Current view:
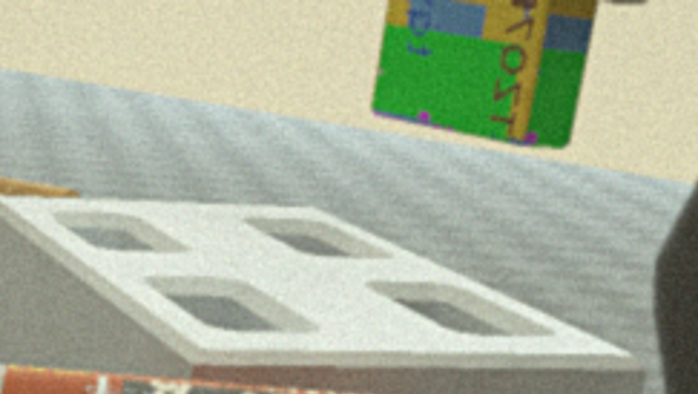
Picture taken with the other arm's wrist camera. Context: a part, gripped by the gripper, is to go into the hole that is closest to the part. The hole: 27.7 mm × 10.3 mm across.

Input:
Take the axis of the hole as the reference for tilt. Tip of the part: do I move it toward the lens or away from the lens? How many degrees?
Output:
Away from the lens, 2°
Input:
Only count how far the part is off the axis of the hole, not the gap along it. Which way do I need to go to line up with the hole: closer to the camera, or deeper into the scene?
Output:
Deeper into the scene.
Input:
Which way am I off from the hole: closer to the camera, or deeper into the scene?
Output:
Closer to the camera.
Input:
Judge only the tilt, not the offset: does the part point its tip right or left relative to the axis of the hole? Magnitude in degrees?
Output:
Left, 2 degrees
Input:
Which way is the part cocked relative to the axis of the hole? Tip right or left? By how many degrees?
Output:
Left, 2 degrees
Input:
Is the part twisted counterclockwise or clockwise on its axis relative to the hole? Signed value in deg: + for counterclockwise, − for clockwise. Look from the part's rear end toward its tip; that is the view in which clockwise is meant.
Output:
19
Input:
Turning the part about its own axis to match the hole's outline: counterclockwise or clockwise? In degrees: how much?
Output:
Clockwise, 19 degrees
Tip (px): (466, 132)
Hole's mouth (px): (455, 307)
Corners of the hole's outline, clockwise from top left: (373, 283), (445, 285), (545, 333), (467, 332)
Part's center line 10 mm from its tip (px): (482, 43)
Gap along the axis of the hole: 21.7 mm
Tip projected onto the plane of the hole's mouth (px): (439, 316)
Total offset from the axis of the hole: 7.0 mm
